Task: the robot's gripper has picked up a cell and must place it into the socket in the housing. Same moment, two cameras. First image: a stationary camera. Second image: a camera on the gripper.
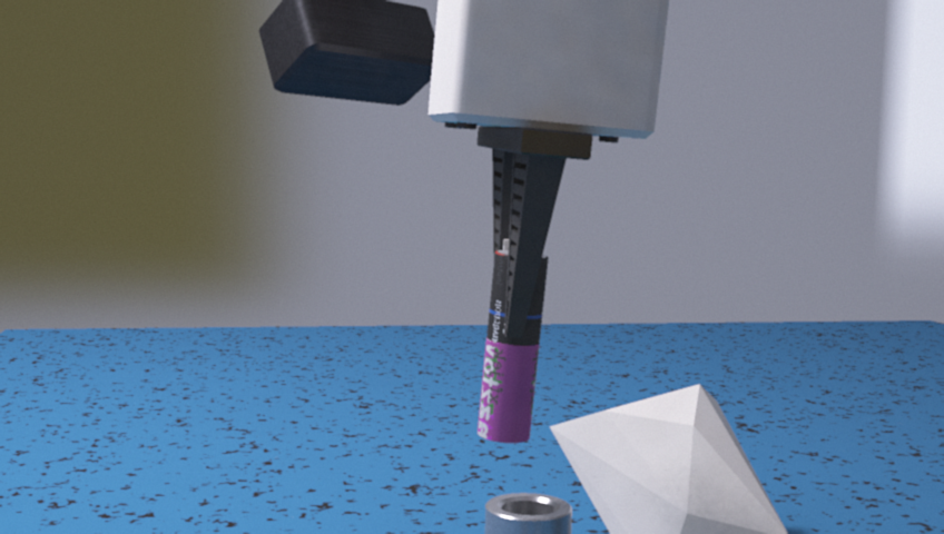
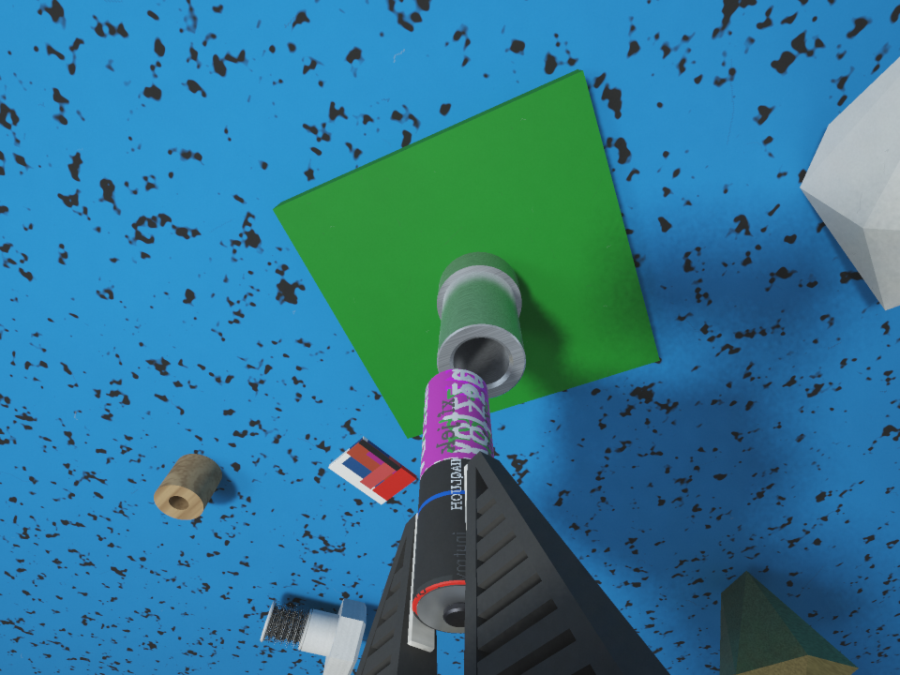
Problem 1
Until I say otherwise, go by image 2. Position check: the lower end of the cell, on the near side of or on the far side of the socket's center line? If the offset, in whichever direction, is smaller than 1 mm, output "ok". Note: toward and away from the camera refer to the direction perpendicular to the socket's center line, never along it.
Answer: Near side

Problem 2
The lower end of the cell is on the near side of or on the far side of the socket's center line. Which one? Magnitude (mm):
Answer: 4.4 mm to the near side

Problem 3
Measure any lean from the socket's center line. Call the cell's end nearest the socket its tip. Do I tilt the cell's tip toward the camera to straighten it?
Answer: No.
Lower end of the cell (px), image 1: (503, 436)
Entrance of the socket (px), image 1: (528, 505)
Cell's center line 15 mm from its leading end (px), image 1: (508, 382)
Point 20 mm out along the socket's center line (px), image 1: (530, 433)
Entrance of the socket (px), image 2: (481, 363)
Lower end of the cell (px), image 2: (456, 392)
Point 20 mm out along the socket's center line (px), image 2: (482, 410)
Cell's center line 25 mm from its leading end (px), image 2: (458, 478)
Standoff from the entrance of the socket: 19.3 mm
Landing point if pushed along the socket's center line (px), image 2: (458, 349)
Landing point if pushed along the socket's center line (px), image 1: (501, 505)

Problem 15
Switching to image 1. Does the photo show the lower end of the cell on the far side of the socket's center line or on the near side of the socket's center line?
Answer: Near side

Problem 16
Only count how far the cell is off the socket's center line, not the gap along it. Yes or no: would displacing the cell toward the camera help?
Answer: No
